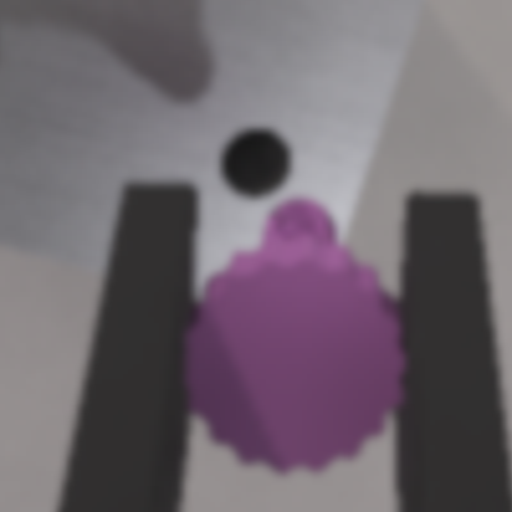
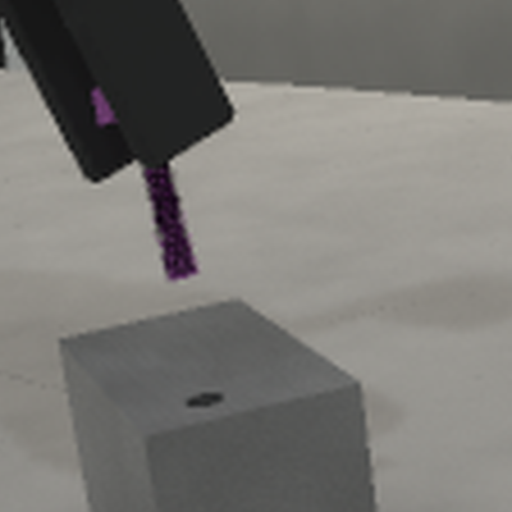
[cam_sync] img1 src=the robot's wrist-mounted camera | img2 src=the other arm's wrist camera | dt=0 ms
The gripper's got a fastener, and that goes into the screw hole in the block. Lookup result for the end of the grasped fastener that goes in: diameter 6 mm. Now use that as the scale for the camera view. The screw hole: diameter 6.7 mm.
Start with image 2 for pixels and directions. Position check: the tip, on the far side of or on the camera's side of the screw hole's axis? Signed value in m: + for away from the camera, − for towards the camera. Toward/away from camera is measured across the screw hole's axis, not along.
0.000
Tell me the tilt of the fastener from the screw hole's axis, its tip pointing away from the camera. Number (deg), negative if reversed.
-10
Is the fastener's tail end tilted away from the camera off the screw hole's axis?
yes
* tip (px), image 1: (299, 231)
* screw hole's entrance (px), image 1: (256, 163)
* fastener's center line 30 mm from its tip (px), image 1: (294, 354)
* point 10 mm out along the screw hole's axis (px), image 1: (275, 190)
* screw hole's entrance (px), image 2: (204, 400)
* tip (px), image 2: (183, 277)
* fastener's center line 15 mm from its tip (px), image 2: (161, 187)
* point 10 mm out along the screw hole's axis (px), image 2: (196, 342)
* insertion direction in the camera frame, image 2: [0.08, 0.91, 0.40]
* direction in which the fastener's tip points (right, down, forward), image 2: [0.21, 0.94, 0.26]
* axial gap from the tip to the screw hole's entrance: 0.021 m
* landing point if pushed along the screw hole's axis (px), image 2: (202, 401)
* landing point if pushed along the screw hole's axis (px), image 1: (256, 169)
